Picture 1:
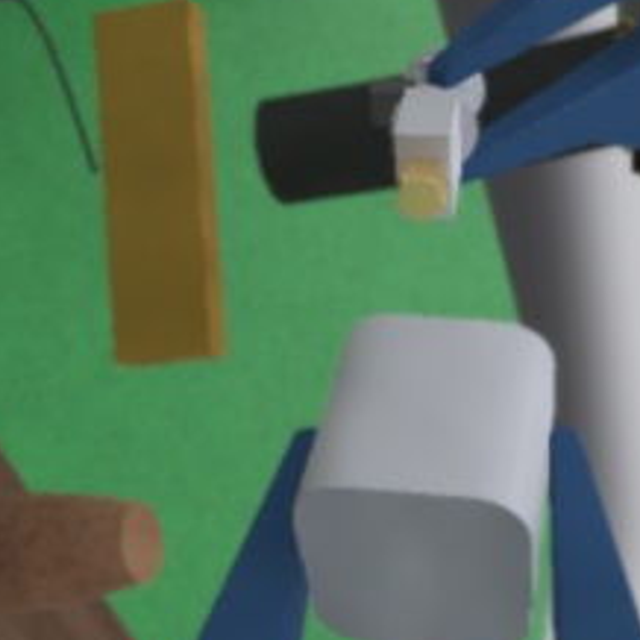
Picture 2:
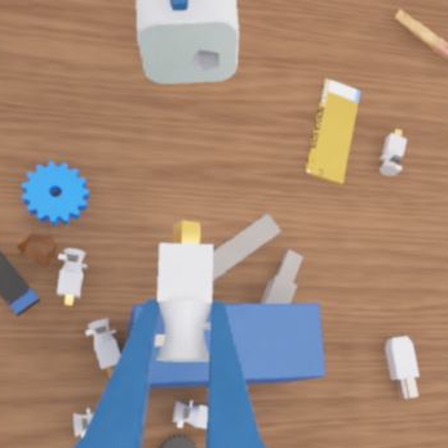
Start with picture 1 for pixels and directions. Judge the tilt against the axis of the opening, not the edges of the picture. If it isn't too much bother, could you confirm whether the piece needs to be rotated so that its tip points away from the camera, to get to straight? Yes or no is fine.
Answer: Yes
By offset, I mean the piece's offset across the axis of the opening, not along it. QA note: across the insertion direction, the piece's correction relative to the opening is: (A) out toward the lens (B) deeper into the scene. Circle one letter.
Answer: A
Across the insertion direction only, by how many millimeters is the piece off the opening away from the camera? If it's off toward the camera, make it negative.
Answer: +9.8 mm
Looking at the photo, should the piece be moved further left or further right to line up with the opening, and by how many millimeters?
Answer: Further right, 7.1 mm
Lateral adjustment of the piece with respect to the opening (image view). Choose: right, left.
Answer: Right
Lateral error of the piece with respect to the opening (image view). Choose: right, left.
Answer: Left
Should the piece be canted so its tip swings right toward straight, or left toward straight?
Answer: Left
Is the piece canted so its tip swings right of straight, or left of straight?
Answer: Right
